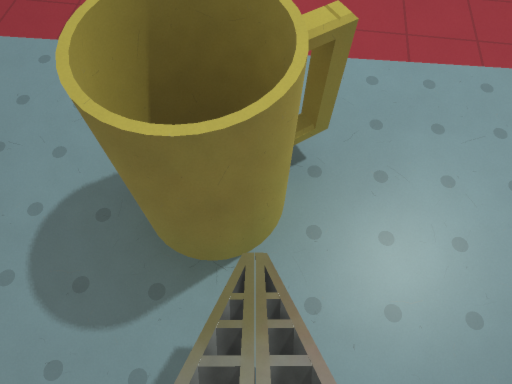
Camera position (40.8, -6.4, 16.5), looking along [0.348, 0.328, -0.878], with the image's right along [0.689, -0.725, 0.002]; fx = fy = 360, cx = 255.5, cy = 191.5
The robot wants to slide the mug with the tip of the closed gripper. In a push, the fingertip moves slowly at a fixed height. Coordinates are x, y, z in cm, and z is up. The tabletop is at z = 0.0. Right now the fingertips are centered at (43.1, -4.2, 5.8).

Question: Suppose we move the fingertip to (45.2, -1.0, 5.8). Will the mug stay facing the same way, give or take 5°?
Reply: Yes
